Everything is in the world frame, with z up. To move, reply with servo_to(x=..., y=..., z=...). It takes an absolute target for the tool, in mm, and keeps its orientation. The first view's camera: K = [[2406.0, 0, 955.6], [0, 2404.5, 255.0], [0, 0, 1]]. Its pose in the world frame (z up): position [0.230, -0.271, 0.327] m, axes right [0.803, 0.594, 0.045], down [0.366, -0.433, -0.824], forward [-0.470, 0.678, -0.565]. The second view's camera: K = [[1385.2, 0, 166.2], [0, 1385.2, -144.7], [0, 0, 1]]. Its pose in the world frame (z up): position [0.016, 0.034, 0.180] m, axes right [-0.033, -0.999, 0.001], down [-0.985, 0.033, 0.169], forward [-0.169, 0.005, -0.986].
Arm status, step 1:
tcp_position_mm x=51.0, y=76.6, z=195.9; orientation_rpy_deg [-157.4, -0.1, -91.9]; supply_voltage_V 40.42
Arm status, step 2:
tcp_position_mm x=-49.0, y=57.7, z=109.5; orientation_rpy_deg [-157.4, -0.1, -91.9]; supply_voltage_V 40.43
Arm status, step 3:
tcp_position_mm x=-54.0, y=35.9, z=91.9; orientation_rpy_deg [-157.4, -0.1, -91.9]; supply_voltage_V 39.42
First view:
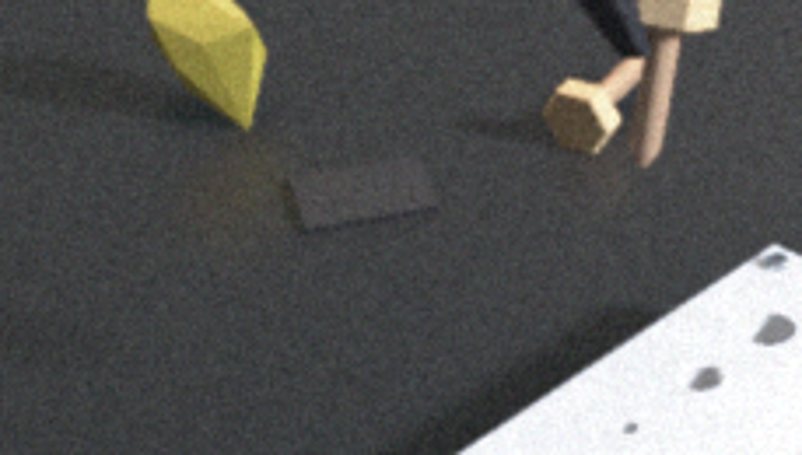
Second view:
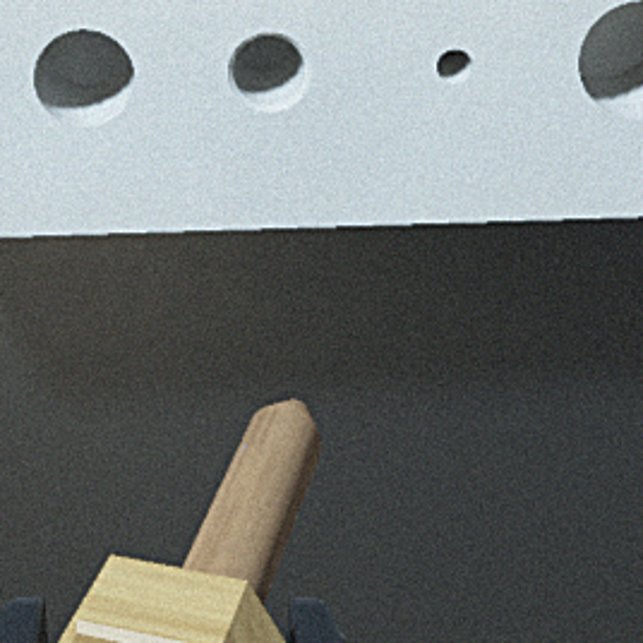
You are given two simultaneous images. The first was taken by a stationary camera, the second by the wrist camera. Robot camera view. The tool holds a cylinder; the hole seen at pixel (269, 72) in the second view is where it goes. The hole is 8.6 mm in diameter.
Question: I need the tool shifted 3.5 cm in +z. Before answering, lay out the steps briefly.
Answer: Now at x=-54.0, y=35.9, z=91.9
Move by x=0.0, y=0.0, z=35.0
x: -54.0 + 0.0 = -54.0
y: 35.9 + 0.0 = 35.9
z: 91.9 + 35.0 = 126.9
Answer: servo_to(x=-54.0, y=35.9, z=126.9)
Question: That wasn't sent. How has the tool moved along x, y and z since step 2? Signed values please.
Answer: x=-5.0, y=-21.8, z=-17.6
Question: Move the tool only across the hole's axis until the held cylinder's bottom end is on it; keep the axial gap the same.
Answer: servo_to(x=-38.1, y=34.6, z=91.9)
